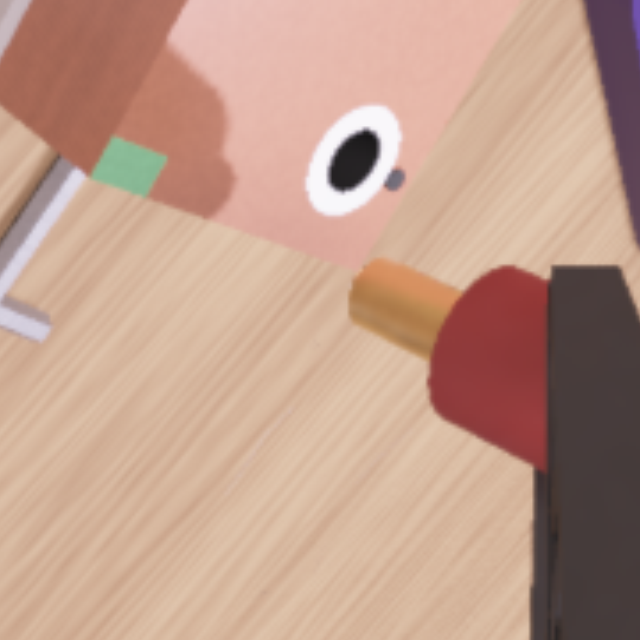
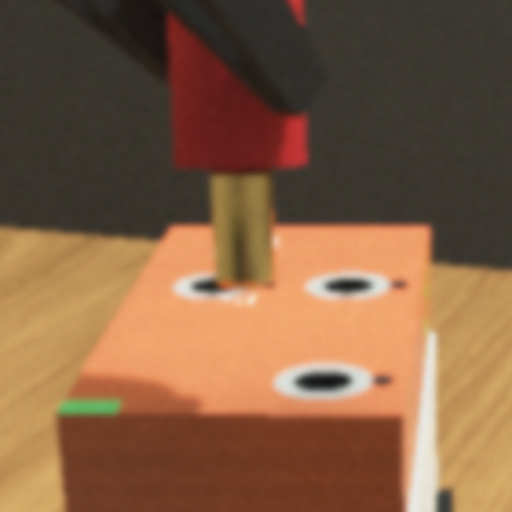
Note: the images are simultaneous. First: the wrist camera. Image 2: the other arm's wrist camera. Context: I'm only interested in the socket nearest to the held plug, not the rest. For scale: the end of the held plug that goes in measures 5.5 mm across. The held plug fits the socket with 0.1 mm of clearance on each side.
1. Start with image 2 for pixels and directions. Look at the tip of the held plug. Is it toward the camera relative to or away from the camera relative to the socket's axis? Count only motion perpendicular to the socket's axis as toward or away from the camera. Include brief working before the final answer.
Image 2: tip at (245, 287), socket at (323, 381)
Image 1: tip at (366, 288), socket at (354, 160)
Let g be the gap along the axis, d the offset away from image 2's camera, and s the offset to the right in image 2
s ≈ -6.8 mm
In image 2 it looks 8.7 mm out along the axis: 0.93 g + 0.36 d + 0.01 s = 8.7
In image 1 it looks 7.0 mm across the axis (down is positive): -0.97 d - 0.24 s = 7.0
Solving: g = 11.6 mm, d = -5.5 mm
Final answer: Toward
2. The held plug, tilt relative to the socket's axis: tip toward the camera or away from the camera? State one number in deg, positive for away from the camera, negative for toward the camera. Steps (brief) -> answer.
Tip at (245, 287)
10 mm back along its center line: (241, 175)
If it were straight, that would be at (239, 178)
The difference has a component of 4.7 px away from the camera
At about 2.81 px/mm, that's 4.7 / 2.81 = 1.7 mm
Its tail end leans asin(1.7 / 10) = 10° that way, so its tip points toward the camera
Final answer: -10
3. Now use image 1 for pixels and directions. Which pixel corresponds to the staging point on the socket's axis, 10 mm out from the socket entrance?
(441, 222)
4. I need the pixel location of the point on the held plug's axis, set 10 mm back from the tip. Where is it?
(472, 339)
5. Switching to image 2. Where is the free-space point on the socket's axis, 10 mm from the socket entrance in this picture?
(319, 281)
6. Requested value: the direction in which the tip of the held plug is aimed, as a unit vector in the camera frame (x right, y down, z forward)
[0.02, 0.98, 0.20]
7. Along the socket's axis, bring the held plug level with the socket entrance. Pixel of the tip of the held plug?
(251, 405)
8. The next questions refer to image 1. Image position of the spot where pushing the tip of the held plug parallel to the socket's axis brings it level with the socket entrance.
(266, 212)
